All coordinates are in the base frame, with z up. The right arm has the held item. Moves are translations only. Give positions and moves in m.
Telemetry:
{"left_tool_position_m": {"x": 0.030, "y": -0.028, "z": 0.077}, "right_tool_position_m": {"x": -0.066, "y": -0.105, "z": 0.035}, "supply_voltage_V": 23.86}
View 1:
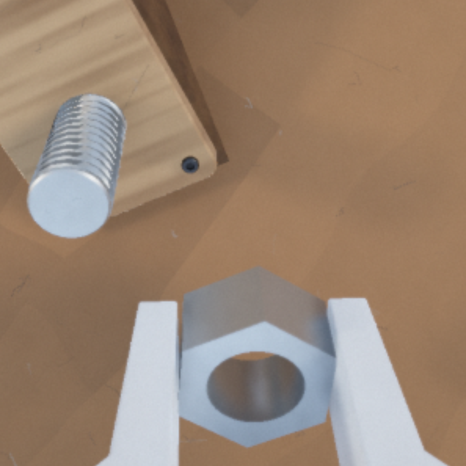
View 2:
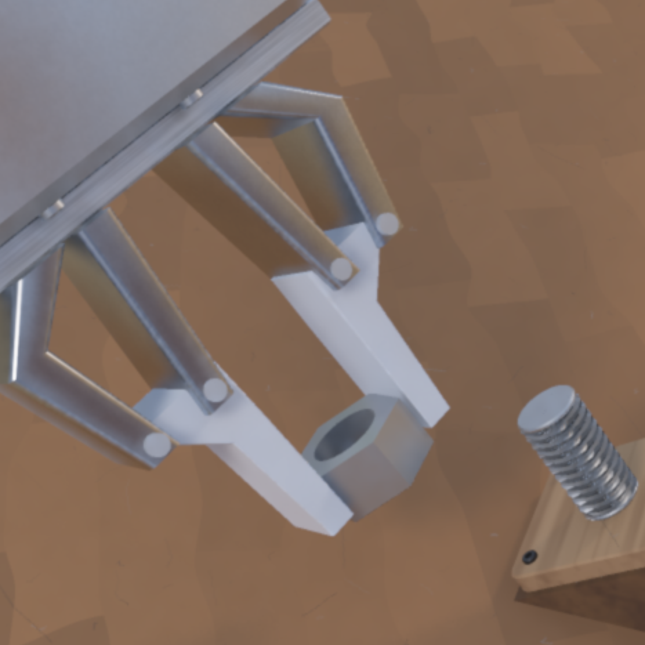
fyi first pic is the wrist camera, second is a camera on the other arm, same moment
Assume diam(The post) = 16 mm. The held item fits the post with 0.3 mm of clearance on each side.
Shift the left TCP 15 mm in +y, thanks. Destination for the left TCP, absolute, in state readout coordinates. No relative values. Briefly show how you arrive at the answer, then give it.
Now at {"x": 0.030, "y": -0.028, "z": 0.077}
Move by {"x": 0.000, "y": 0.015, "z": 0.000}
x: 0.030 + 0.000 = 0.030
y: -0.028 + 0.015 = -0.013
z: 0.077 + 0.000 = 0.077
=> {"x": 0.030, "y": -0.013, "z": 0.077}
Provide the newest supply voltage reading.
23.86 V
